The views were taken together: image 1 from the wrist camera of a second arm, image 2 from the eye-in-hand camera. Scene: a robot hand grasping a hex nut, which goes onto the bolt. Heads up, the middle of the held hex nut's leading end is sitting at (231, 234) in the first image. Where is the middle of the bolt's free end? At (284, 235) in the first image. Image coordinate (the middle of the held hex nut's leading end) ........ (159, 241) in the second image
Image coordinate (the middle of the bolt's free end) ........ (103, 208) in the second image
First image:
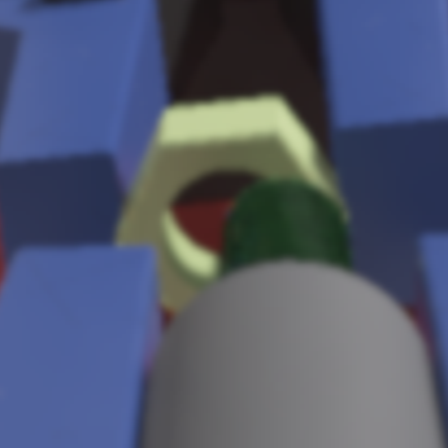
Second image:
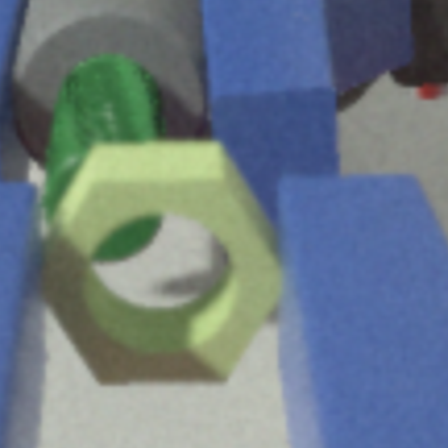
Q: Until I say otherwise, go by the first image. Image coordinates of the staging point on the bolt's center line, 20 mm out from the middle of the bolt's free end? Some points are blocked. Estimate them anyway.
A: (280, 130)
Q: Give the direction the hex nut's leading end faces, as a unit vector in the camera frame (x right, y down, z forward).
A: [-0.03, 0.36, -0.93]
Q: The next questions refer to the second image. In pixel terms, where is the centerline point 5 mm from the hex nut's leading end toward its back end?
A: (159, 272)
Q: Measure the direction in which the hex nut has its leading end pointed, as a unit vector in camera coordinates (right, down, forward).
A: [0.09, -0.34, 0.94]
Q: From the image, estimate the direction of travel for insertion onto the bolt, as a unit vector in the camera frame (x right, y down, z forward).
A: [0.09, -0.34, 0.94]
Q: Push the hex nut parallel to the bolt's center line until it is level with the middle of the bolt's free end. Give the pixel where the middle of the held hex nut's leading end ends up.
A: (158, 221)
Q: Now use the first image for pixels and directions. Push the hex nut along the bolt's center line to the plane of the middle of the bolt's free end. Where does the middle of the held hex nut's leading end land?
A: (230, 254)
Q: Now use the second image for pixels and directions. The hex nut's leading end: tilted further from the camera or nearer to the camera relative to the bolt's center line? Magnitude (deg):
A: 0 deg
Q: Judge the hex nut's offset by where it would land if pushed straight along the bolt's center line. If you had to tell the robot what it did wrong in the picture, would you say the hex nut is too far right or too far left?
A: I'd say it's too far right.
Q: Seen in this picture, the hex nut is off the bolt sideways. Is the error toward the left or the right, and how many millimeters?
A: Toward the right, 3.5 mm
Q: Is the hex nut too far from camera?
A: Yes
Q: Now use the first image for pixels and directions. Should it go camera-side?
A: Yes.
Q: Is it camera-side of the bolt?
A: No.
